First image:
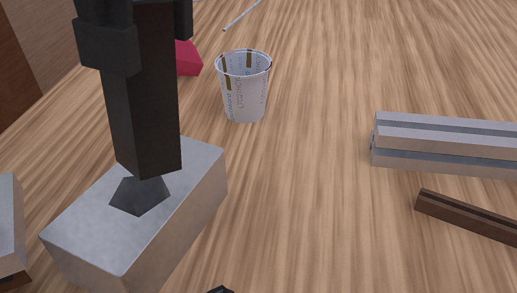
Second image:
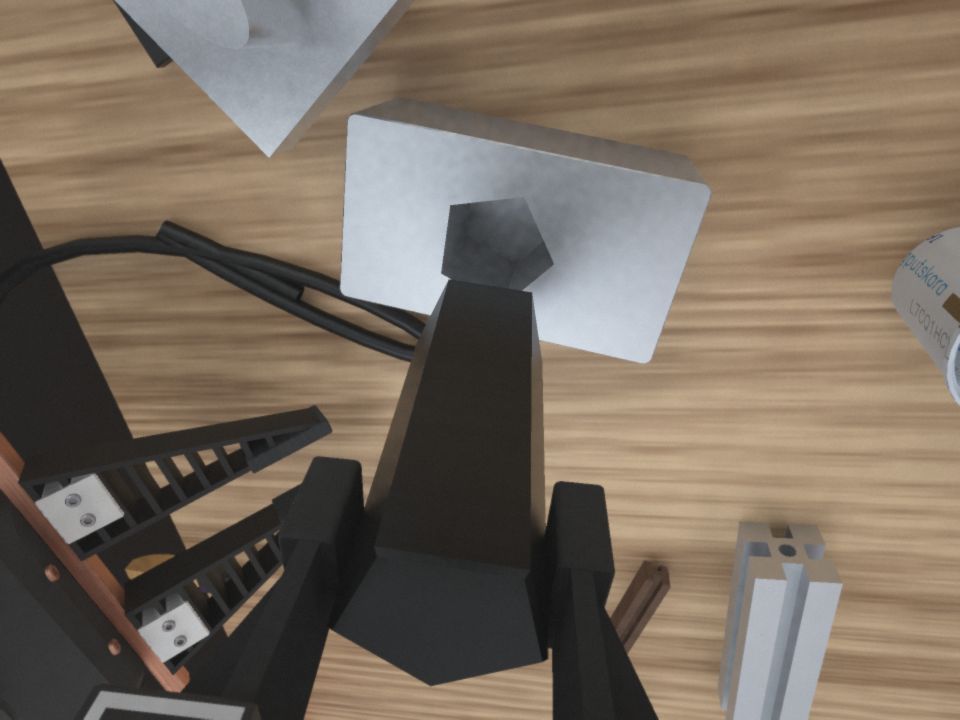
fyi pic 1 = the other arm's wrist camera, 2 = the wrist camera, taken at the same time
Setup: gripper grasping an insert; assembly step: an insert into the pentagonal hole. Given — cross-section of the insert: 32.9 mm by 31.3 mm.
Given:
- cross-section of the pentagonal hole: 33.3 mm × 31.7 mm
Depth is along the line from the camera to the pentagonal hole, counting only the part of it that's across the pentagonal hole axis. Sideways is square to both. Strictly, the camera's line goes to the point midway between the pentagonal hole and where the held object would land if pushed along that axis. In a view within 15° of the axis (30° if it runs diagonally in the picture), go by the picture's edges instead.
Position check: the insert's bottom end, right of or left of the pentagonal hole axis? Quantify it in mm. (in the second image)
5.8 mm right

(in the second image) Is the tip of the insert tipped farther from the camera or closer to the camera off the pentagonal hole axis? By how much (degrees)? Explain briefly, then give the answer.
Tip at (482, 333)
50 mm back along its center line: (463, 471)
If it were straight, that would be at (436, 455)
The difference has a component of 5.9 px farther from the camera
At about 4.18 px/mm, that's 5.9 / 4.18 = 1.4 mm
Its back end leans asin(1.4 / 50) = 2° that way, so its tip points closer to the camera
Final answer: 2° closer

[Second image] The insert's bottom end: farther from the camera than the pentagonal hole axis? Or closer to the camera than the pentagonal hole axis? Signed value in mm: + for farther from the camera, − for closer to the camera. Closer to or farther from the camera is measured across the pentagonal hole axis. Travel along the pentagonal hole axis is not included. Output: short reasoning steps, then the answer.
The second image: tip at (482, 333), pentagonal hole at (493, 250)
The first image: tip at (152, 159), pentagonal hole at (140, 192)
Let g be the gap along the axis, d the offset away from the second image's camera, and s the offset to the right in the second image
s ≈ 5.8 mm
In the second image it looks 19.8 mm out along the axis: 0.35 g + 0.93 d - 0.04 s = 19.8
In the first image it looks 13.9 mm out along the axis: 0.71 g - 0.62 d + 0.33 s = 13.9
Solving: g = 26.9 mm, d = 11.4 mm
Final answer: 11.4

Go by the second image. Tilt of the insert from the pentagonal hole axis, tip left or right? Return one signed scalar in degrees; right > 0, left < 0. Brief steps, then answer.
Tip at (482, 333)
50 mm back along its center line: (463, 471)
If it were straight, that would be at (436, 455)
The difference has a component of 30.7 px right
At about 5.45 px/mm, that's 30.7 / 5.45 = 5.6 mm
Its back end leans asin(5.6 / 50) = 6° that way, so its tip points left
Final answer: -6

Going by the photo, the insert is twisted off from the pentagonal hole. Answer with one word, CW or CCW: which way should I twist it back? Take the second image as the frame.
CCW
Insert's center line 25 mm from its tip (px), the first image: (147, 117)
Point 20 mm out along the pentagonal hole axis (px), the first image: (132, 166)
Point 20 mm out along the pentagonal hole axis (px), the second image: (481, 276)
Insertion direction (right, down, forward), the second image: [0.17, -0.48, 0.86]
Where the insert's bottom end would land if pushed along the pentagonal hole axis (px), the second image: (498, 292)
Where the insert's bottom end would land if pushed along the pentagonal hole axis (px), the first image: (162, 195)
